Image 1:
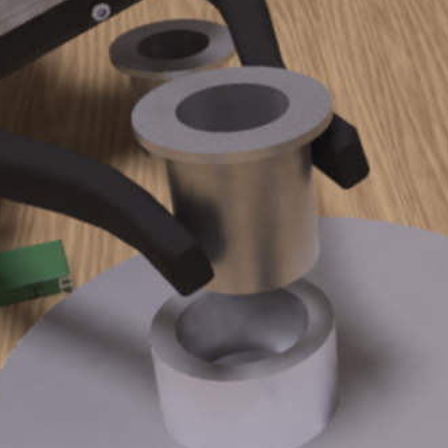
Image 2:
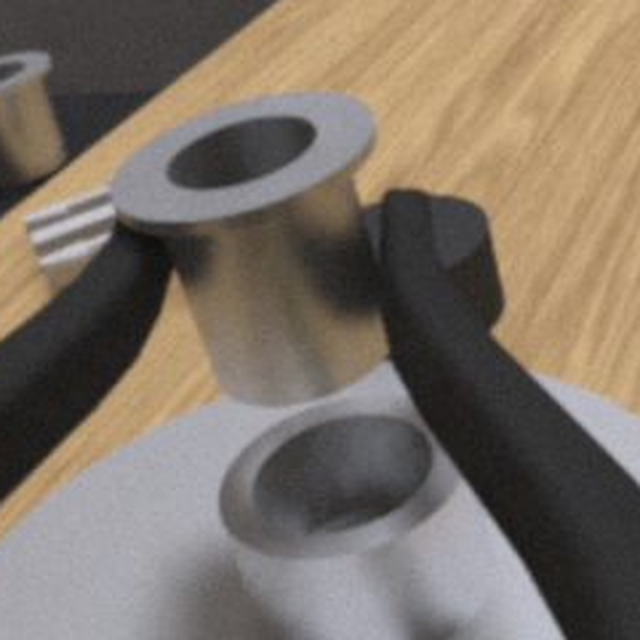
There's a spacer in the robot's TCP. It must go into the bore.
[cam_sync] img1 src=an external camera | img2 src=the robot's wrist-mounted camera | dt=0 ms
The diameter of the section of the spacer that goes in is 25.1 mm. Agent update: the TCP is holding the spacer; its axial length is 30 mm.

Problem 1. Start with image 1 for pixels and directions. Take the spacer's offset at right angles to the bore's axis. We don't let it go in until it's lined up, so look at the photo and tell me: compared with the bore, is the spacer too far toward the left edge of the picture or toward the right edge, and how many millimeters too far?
Toward the right edge, 2.9 mm
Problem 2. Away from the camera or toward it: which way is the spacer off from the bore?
toward
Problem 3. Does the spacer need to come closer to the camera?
No.
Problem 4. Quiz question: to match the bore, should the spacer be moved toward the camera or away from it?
Away from it
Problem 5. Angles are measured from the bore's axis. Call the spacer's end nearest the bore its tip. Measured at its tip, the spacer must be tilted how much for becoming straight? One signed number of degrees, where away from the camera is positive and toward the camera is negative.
+2°
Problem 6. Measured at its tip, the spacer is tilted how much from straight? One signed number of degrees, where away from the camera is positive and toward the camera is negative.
-2°
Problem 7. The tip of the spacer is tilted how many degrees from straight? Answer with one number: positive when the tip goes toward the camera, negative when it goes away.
+2°
